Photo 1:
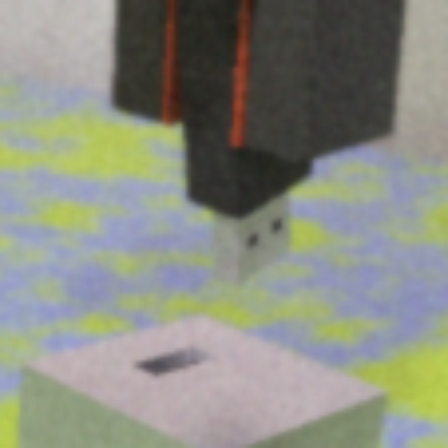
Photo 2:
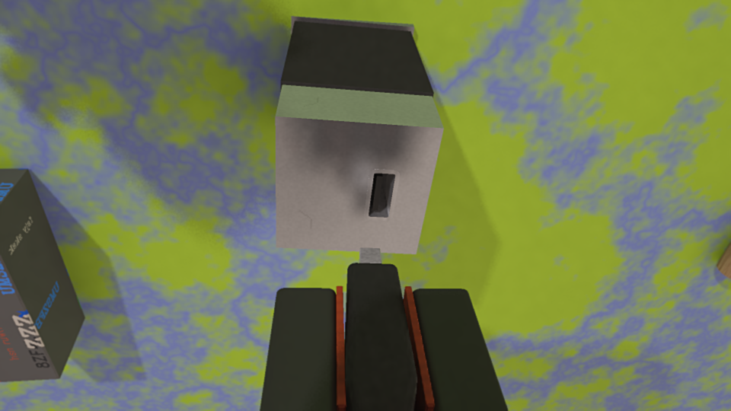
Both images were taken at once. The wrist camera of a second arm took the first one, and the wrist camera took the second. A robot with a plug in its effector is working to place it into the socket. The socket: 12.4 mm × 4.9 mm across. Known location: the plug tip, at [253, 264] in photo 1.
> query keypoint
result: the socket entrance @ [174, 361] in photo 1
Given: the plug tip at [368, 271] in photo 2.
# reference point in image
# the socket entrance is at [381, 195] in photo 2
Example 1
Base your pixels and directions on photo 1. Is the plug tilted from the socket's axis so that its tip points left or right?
Right

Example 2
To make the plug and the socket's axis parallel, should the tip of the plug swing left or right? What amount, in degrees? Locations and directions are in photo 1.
Left, 8°

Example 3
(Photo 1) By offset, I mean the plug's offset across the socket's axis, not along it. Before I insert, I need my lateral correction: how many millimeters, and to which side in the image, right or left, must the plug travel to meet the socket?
9 mm, left

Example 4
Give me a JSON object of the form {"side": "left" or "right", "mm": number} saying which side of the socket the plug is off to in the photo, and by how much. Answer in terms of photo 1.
{"side": "right", "mm": 9}

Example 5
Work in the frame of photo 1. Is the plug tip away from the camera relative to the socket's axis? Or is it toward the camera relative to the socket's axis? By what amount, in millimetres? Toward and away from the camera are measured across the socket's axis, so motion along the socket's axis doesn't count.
Away, 7 mm

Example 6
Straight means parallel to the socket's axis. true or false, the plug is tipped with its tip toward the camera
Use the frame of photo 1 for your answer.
false

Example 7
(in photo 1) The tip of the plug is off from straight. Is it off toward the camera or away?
away

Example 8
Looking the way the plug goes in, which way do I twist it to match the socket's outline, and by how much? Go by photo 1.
Clockwise, 3°

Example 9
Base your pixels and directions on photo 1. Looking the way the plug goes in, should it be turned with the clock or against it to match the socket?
With it

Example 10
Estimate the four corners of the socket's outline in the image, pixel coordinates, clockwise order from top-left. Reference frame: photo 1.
[130, 365], [191, 347], [217, 358], [155, 376]

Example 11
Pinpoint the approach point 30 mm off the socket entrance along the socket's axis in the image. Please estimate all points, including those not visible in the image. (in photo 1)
[197, 150]

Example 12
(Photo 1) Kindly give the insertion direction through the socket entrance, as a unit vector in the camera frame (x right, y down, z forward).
[-0.13, 0.94, 0.32]

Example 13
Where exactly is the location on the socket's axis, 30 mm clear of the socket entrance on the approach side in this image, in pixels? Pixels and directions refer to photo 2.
[393, 291]

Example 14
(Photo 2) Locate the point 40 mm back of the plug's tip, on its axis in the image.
[377, 402]

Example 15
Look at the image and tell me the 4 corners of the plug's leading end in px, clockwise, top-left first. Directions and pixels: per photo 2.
[359, 247], [380, 247], [377, 295], [357, 294]

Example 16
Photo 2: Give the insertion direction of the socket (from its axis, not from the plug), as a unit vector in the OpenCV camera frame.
[-0.04, -0.60, 0.80]

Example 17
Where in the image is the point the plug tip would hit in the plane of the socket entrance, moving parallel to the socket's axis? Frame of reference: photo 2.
[365, 234]

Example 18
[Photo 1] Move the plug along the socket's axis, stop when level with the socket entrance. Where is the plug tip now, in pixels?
[242, 350]
